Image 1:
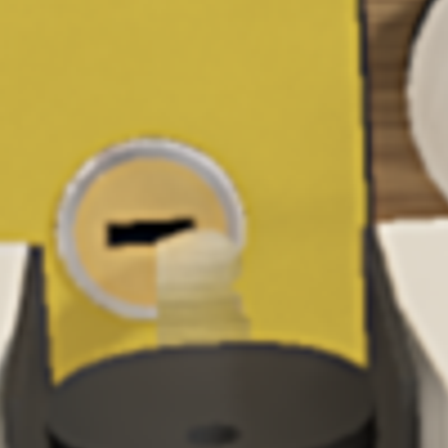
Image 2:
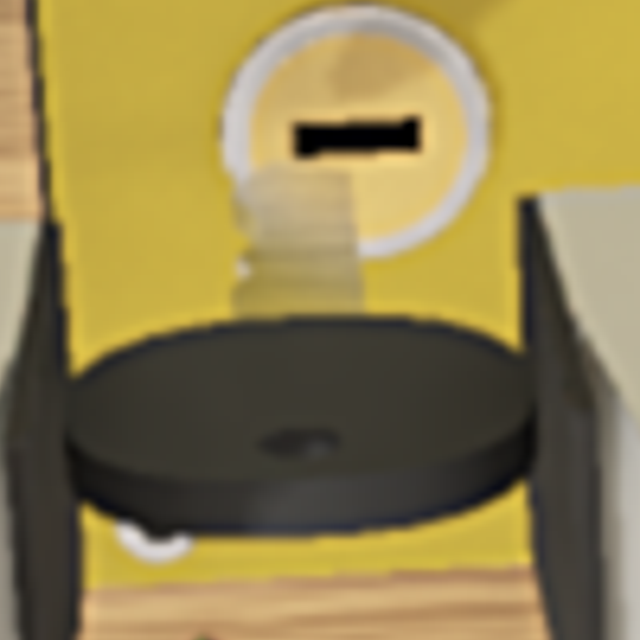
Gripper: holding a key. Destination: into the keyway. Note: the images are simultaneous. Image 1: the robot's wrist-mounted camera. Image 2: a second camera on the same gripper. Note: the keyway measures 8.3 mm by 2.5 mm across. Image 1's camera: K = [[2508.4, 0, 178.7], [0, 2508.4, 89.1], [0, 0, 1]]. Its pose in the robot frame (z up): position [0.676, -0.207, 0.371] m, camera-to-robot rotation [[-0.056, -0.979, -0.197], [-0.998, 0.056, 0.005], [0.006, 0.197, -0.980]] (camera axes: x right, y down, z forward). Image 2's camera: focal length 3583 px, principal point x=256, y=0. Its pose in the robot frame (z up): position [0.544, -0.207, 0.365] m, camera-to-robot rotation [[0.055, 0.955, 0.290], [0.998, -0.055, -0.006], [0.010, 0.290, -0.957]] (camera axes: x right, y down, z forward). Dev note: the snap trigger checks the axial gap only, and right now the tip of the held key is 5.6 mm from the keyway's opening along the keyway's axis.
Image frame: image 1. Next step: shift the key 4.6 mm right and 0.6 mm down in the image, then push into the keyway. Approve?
Not yet. That move goes the wrong way. Tilt the key's back end 3° up in the image, pivoting on its tip. Shift the key 4.6 mm left and 0.6 mm down in the image. Then slide it straight in.
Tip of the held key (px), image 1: x=202, y=241
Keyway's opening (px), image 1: x=150, y=232
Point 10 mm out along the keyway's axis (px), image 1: x=150, y=261
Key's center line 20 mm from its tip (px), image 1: x=206, y=316
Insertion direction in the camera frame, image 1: [-0.01, -0.20, 0.98]
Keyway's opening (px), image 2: x=357, y=137
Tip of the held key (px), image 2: x=286, y=176
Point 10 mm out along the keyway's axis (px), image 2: x=363, y=191
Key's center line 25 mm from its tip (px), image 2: x=293, y=308
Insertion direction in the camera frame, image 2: [-0.01, -0.29, 0.96]
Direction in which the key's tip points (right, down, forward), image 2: [-0.01, -0.24, 0.97]
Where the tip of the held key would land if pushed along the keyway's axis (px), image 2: x=284, y=147
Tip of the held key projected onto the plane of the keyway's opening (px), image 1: x=201, y=225
